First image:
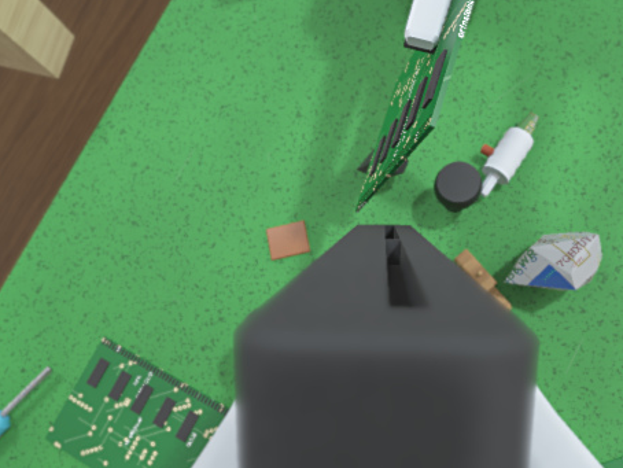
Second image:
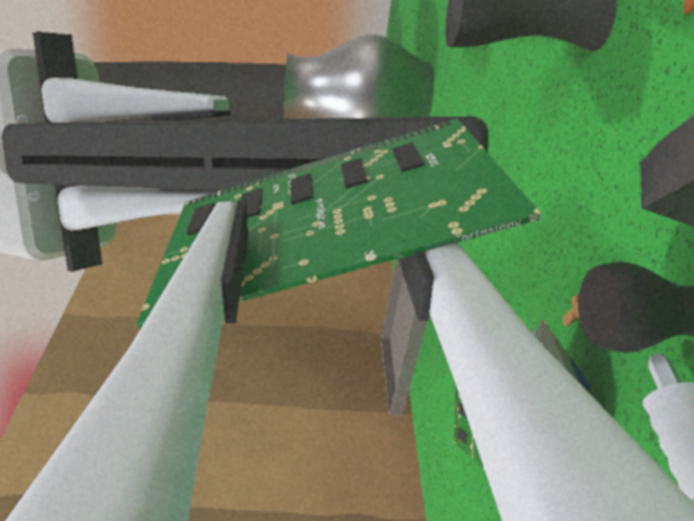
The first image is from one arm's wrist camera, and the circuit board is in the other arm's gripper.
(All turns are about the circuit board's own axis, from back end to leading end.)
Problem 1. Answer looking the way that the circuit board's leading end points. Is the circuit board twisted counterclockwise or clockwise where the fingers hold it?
counterclockwise
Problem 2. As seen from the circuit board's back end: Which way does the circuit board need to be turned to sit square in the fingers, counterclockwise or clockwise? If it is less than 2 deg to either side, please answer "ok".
clockwise
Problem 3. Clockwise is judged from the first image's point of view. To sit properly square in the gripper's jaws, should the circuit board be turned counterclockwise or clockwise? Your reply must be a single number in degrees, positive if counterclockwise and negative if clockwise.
17.1
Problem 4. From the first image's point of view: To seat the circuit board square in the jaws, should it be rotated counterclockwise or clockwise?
counterclockwise
